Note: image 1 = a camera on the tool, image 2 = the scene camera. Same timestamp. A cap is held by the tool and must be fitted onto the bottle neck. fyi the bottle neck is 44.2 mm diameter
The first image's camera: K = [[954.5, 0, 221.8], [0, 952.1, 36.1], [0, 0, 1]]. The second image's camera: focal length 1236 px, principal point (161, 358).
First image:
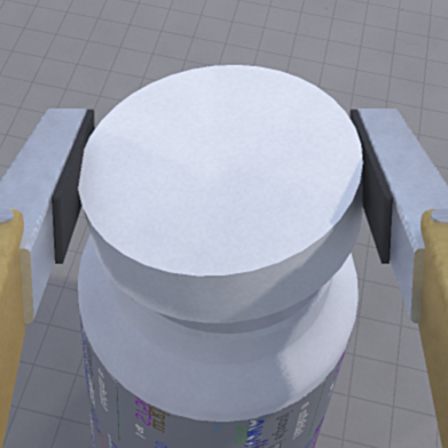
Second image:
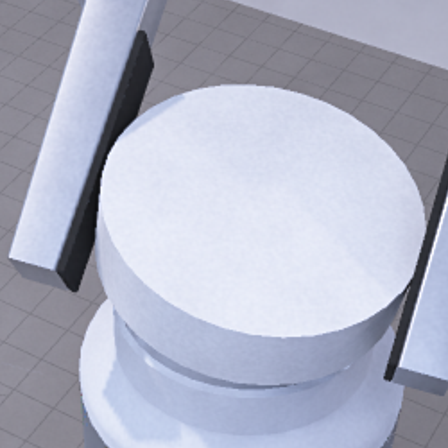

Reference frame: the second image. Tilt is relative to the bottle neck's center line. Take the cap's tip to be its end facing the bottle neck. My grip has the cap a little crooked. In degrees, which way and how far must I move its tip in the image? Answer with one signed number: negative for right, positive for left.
-7°

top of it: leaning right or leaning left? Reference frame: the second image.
right

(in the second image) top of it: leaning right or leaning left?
right

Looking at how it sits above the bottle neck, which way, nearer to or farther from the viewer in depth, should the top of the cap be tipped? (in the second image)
Away from the viewer

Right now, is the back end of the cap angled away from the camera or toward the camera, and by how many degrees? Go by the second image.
Toward the camera, 8 degrees

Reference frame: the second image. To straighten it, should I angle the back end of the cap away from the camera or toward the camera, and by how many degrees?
Away from the camera, 8 degrees
